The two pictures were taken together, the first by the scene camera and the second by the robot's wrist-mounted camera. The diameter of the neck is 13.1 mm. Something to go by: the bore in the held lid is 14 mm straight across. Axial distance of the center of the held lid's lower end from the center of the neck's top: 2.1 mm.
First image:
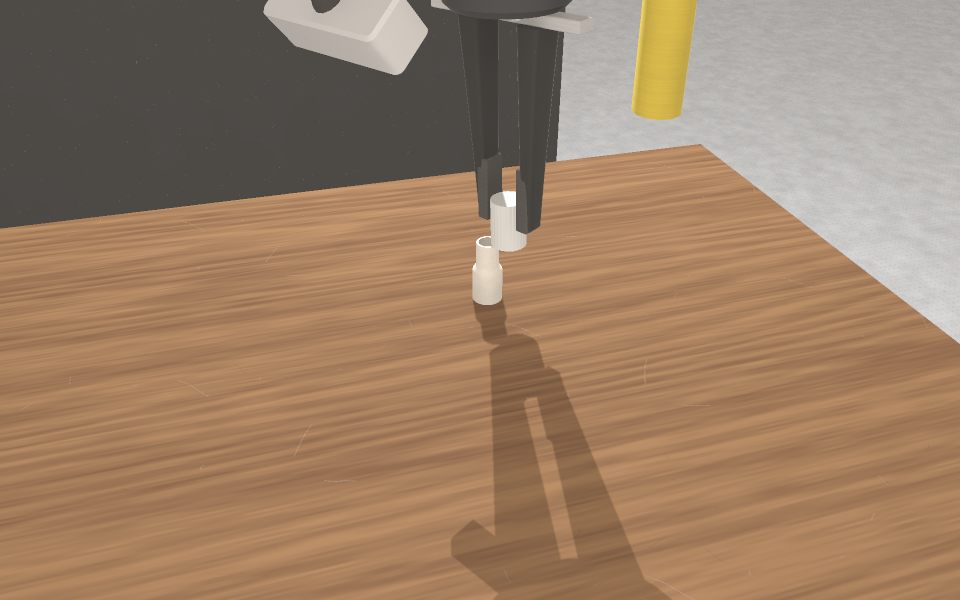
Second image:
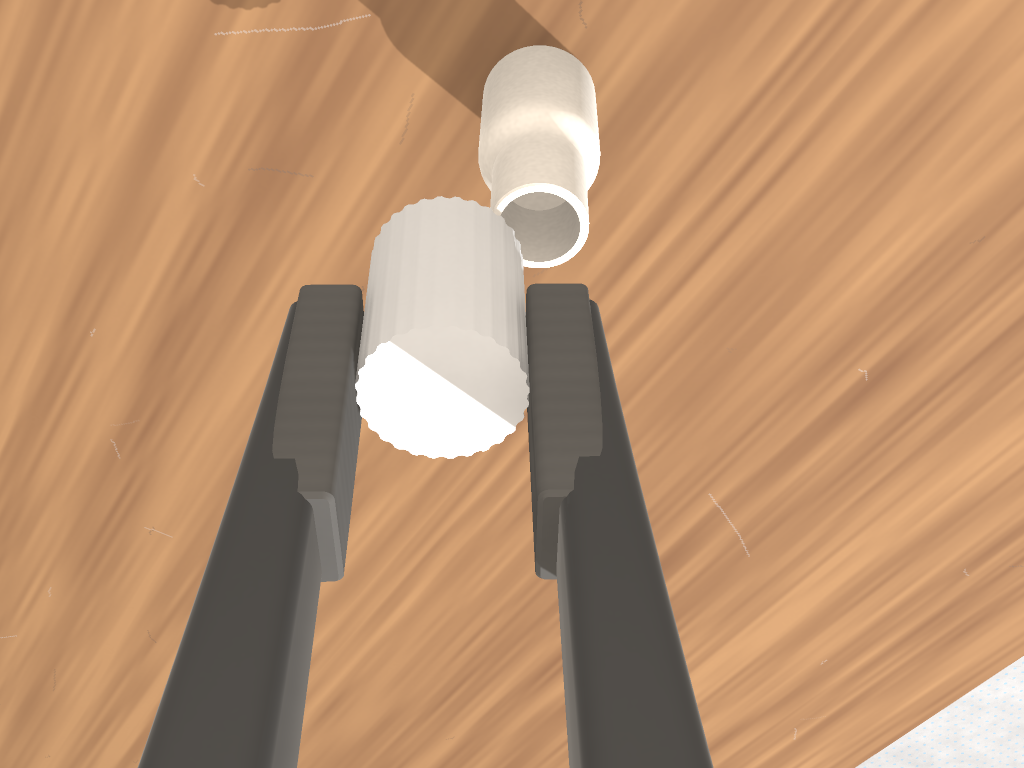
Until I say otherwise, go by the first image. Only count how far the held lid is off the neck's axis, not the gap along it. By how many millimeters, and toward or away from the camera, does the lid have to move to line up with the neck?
5 mm away from the camera.

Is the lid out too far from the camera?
No

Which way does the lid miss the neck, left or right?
right

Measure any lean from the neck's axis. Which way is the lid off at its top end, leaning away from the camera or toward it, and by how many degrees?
Away from the camera, 2°

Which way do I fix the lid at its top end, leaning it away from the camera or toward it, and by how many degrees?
Toward the camera, 2°

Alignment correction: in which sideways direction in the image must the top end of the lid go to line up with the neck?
Right

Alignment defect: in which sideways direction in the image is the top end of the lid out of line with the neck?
Left
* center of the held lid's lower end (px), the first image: (508, 243)
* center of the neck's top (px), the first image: (487, 241)
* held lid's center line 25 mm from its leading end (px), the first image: (508, 202)
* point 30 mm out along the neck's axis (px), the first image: (488, 194)
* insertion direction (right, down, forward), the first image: [-0.01, 0.83, 0.55]
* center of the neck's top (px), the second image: (539, 227)
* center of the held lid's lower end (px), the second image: (447, 261)
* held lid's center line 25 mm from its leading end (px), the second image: (443, 383)
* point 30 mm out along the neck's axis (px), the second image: (539, 372)
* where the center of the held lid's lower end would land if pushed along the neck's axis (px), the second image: (448, 253)
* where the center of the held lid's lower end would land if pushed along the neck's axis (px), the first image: (508, 246)

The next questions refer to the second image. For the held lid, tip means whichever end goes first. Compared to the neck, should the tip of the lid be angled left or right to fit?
Right.

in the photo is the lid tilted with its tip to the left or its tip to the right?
left
